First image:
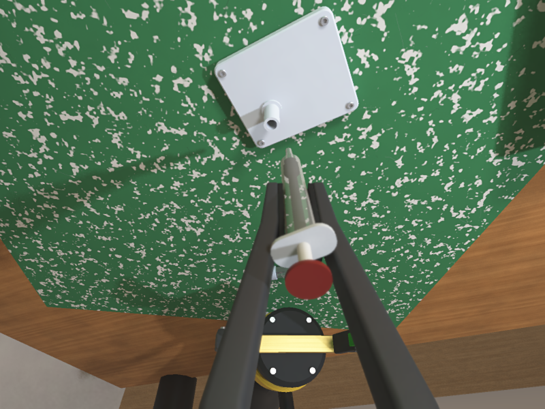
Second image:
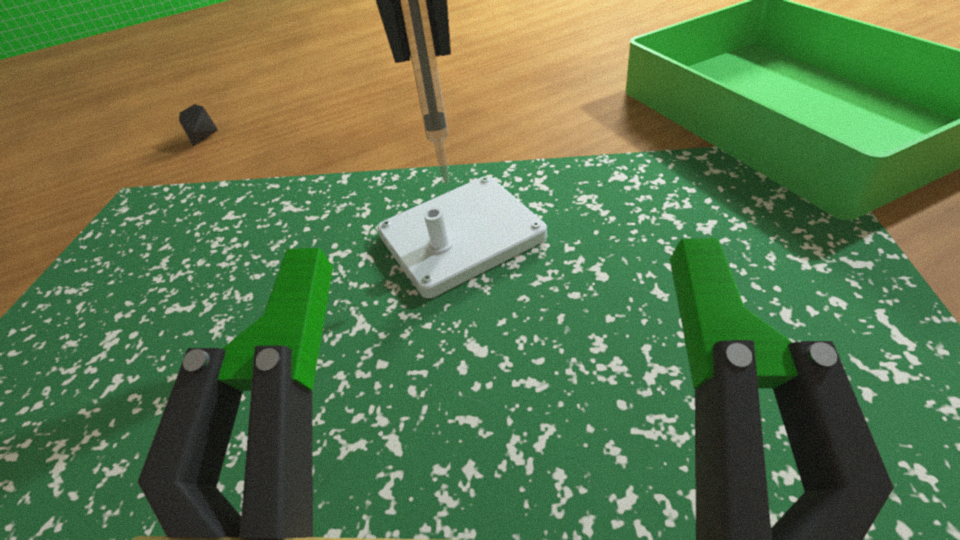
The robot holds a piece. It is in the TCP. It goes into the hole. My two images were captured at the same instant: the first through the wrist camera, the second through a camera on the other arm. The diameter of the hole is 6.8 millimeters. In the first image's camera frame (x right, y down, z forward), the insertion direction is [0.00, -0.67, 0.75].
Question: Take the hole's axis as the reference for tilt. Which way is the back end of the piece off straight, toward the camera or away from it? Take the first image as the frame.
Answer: Toward the camera, by 14°.
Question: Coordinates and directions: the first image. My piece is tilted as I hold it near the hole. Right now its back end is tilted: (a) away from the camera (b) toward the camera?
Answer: b
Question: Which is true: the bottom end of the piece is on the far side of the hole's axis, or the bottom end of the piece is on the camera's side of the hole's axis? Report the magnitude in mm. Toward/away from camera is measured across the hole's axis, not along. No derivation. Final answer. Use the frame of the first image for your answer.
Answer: 5.8 mm to the far side
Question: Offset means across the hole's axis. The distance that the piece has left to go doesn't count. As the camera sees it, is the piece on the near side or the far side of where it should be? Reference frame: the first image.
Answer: the far side
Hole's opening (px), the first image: (271,124)
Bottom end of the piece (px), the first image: (288,150)
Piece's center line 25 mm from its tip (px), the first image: (290,165)
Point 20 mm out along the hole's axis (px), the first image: (271,141)
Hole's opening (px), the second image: (433,213)
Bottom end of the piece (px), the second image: (445,181)
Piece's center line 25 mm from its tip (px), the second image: (436,129)
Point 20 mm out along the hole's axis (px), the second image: (425,181)
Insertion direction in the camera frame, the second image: [0.12, 0.70, 0.70]
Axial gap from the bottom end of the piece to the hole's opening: 21.6 mm
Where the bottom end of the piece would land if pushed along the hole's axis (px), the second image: (452,216)
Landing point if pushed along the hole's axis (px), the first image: (287,132)
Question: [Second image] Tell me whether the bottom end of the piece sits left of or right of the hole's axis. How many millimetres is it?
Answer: 9.4 mm right
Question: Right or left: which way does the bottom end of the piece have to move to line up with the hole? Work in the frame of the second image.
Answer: Left
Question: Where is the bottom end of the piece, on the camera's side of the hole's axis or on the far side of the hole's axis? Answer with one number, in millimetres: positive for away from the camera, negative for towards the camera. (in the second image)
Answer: -6.3
